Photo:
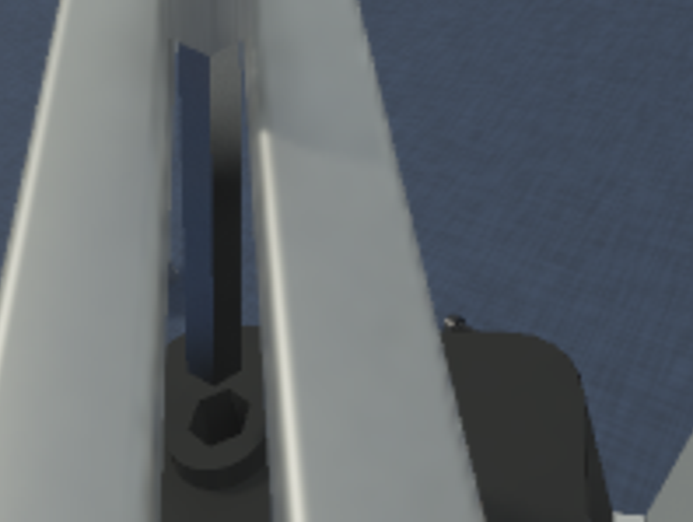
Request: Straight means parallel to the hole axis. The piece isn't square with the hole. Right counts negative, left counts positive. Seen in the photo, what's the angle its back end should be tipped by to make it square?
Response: 11°
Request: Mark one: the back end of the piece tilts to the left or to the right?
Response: right
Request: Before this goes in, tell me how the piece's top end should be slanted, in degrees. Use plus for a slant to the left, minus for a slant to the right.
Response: +11°
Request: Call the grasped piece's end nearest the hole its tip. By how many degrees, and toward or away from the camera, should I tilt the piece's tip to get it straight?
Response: 14 degrees, toward the camera.
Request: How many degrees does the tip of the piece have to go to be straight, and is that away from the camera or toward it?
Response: 14°, toward the camera
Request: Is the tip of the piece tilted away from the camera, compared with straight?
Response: Yes
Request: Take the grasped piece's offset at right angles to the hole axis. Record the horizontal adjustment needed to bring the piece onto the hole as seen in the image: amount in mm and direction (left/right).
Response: 2 mm left
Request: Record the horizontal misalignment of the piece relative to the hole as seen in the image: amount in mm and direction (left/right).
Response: 2 mm right
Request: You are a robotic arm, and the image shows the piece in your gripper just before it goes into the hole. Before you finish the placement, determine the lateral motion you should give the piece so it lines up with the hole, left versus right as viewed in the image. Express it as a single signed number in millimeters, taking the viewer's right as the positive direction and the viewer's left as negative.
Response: -2 mm
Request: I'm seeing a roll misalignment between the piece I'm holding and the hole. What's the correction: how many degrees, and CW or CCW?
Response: 18° CW
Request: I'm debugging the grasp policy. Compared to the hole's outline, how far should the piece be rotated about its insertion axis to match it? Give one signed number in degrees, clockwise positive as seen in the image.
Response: 18°
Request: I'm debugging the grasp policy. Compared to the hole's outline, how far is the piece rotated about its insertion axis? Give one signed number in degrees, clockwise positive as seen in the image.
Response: -18°
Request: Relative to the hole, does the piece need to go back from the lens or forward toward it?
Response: Back from the lens, 2 mm.
